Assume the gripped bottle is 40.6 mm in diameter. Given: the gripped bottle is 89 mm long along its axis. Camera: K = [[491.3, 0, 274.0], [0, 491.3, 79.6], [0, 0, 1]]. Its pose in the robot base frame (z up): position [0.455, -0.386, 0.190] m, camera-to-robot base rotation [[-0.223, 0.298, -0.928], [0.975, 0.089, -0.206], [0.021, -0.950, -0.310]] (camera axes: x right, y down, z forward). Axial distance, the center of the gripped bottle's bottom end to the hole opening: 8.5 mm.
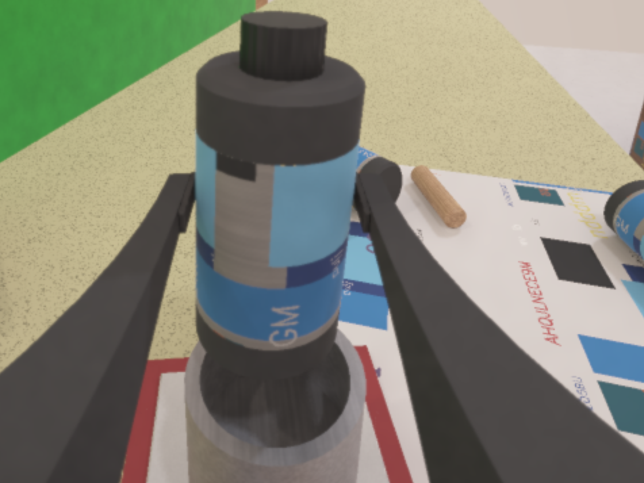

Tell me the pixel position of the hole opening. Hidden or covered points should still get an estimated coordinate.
[275, 371]
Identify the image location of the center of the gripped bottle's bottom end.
[266, 322]
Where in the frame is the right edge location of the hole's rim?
[349, 373]
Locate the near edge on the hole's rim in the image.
[274, 448]
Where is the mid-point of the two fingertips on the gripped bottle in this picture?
[274, 181]
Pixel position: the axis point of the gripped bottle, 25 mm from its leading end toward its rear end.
[270, 249]
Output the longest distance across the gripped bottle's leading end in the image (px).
127 px
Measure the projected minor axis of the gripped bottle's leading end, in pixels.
100 px
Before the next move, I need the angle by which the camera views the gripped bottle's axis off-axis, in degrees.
45 degrees
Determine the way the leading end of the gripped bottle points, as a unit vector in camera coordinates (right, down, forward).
[-0.05, 0.95, 0.31]
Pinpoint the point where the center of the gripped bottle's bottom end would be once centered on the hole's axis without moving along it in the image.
[275, 347]
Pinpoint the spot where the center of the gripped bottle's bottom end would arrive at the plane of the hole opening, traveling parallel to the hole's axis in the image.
[265, 345]
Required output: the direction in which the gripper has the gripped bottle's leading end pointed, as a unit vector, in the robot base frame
[0.00, -0.03, -1.00]
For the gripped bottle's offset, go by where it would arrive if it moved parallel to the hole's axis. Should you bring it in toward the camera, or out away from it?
In toward the camera
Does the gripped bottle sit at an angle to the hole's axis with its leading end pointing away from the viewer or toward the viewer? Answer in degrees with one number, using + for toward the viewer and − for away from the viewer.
0
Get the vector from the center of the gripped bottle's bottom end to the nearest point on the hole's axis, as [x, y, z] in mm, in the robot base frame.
[7.9, 4.6, 0.0]
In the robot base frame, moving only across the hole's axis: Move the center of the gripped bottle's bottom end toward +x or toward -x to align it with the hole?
+x
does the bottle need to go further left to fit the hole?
no
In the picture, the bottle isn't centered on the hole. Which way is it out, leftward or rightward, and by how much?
Leftward, 2.8 mm
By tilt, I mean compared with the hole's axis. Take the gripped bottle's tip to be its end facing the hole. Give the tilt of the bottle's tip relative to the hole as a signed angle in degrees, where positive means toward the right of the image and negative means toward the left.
-2°
